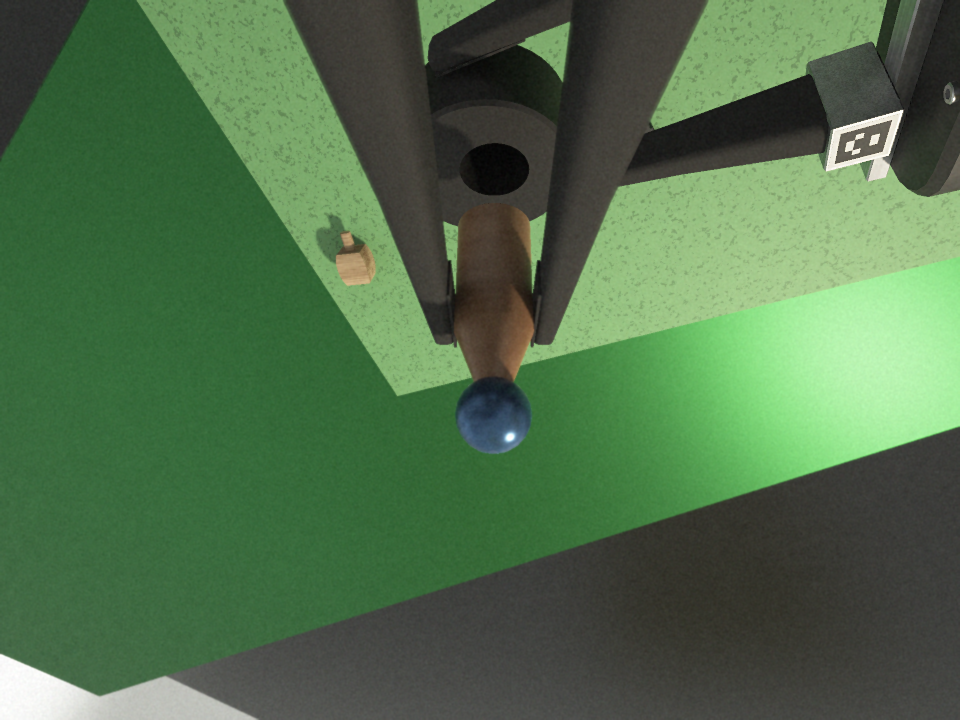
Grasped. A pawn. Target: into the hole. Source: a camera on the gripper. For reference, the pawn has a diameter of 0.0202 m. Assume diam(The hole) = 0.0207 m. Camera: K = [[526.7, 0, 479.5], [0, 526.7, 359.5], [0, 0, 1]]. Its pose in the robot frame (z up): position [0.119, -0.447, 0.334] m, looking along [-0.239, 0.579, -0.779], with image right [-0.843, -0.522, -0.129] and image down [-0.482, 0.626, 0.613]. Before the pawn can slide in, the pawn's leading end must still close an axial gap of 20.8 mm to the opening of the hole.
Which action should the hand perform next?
It's lined up and straight, so guide it straight in.
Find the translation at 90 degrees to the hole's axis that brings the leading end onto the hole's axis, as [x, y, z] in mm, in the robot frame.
[0.0, 0.0, 0.0]
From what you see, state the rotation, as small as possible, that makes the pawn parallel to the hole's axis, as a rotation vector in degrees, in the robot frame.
[0, 0, 0]
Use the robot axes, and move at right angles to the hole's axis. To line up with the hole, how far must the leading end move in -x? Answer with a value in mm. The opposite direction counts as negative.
0
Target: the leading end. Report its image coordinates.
[494, 226]
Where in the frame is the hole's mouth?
[494, 170]
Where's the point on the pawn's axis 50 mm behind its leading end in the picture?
[493, 392]
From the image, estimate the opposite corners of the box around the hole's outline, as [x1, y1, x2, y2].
[459, 143, 529, 195]
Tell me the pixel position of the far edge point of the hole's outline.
[494, 195]
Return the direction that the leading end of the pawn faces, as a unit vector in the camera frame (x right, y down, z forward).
[0.01, -0.90, 0.43]
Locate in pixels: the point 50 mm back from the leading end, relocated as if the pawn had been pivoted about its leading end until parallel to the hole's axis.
[493, 392]
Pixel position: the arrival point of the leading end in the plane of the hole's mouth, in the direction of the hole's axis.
[494, 170]
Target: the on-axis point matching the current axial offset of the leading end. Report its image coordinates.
[494, 226]
